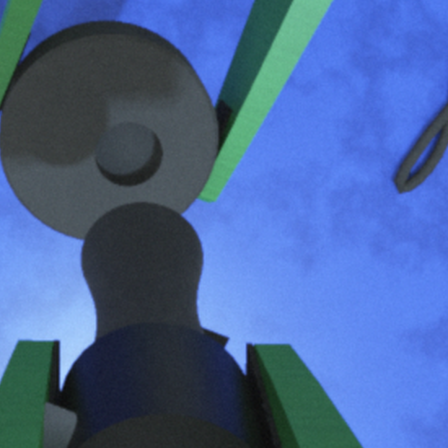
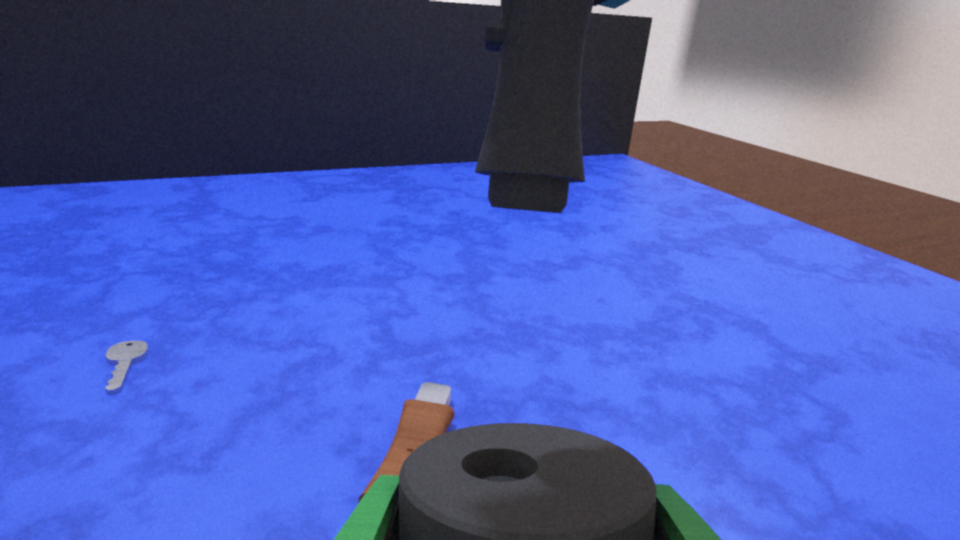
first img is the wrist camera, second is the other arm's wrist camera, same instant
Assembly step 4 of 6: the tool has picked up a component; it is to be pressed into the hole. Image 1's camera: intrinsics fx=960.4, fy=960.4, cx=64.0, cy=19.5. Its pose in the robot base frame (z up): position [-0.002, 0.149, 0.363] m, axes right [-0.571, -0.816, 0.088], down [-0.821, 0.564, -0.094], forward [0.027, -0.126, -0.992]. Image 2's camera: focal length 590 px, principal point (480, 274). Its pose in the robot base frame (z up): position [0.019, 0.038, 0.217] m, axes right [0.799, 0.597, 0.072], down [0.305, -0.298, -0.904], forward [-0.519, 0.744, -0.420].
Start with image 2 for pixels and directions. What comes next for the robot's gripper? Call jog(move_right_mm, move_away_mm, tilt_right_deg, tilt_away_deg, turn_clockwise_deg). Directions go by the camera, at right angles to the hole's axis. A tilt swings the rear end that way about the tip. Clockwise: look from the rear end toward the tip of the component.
jog(-4.2, 1.6, -4, -1, 0)
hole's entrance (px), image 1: (128, 154)
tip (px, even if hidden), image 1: (140, 243)
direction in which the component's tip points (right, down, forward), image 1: [0.04, -0.21, 0.98]
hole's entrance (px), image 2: (499, 463)
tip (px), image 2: (526, 210)
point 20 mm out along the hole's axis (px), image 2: (501, 375)
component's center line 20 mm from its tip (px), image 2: (535, 111)
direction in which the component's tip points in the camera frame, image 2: [-0.09, 0.99, 0.10]
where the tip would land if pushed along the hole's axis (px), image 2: (518, 468)
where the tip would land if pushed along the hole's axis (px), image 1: (116, 142)
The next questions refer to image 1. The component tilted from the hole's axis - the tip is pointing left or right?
right
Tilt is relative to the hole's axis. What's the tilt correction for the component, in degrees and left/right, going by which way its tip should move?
4° left
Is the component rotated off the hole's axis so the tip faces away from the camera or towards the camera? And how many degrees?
2 deg away
